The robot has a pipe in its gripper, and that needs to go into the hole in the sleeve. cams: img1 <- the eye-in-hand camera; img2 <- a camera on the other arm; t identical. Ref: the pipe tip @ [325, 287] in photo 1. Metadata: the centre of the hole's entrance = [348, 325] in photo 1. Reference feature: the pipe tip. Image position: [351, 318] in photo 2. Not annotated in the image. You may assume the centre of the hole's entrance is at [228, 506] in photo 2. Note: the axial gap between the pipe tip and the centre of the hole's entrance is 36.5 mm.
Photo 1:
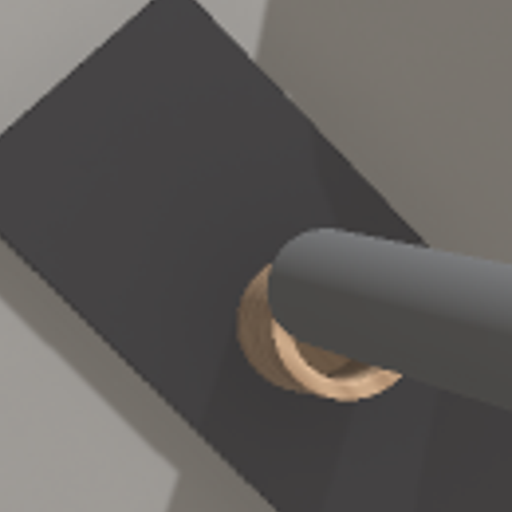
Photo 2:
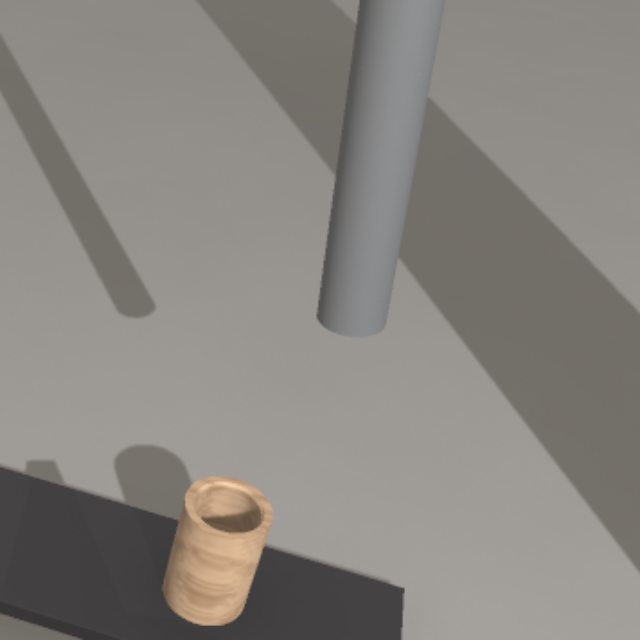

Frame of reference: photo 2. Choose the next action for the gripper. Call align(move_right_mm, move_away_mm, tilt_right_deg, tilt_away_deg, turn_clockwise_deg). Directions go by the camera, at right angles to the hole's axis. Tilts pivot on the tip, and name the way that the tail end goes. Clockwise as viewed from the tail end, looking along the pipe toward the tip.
align(-9.0, -4.8, 8, 2, 0)
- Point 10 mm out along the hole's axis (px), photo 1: [371, 326]
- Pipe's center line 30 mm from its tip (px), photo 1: [456, 322]
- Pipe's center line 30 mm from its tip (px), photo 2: [384, 113]
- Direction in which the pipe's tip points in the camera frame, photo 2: [-0.03, 0.82, 0.57]
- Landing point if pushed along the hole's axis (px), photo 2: [288, 505]
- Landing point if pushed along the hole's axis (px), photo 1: [247, 287]

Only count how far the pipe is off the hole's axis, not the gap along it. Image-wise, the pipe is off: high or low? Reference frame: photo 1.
High

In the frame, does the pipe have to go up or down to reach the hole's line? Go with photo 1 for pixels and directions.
It has to go down in the frame.

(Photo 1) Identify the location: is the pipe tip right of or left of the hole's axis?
Left

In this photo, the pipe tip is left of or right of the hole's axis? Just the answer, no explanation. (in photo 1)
Left

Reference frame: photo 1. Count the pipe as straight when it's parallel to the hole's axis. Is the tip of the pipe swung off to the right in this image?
No.

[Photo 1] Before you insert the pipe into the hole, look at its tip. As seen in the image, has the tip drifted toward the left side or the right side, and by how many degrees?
The left side, 7 degrees
